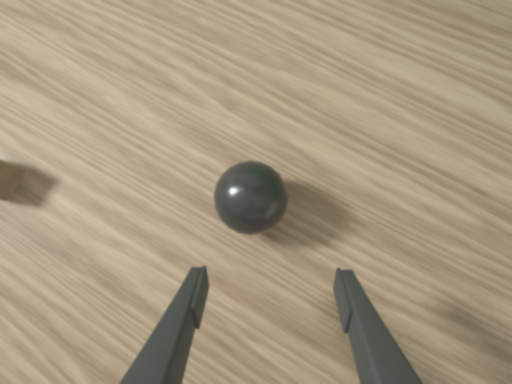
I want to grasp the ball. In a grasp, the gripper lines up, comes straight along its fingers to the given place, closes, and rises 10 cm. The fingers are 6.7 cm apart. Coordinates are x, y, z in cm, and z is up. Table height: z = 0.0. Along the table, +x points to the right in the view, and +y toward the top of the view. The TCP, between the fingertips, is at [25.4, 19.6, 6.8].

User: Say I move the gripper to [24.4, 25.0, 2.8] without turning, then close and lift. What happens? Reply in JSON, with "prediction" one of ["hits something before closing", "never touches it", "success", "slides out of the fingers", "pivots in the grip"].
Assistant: {"prediction": "success"}

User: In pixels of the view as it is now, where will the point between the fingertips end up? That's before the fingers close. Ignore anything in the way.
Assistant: [255, 196]
